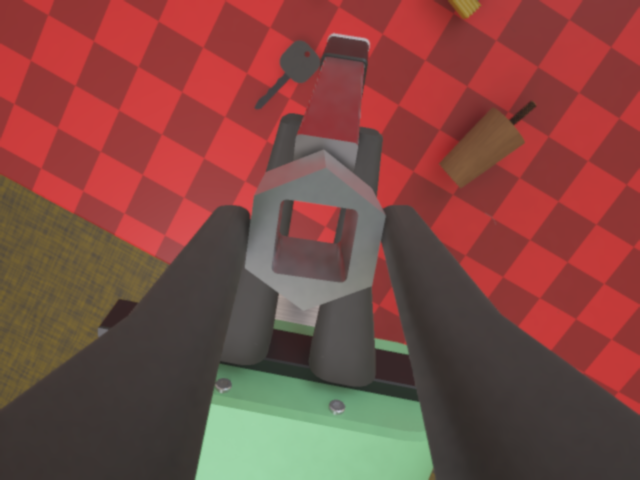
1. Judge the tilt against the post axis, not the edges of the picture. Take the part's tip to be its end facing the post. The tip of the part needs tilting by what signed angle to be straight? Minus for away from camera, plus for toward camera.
+15°
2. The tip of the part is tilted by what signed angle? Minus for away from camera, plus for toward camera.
-15°
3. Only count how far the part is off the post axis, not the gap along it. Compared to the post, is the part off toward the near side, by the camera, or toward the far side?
Toward the far side, 8.0 mm.
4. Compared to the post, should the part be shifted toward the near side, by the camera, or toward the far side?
Toward the near side, 8.0 mm.
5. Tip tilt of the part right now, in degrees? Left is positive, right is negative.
+3°
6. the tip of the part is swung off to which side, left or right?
left
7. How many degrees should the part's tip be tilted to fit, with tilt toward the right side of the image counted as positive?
3°
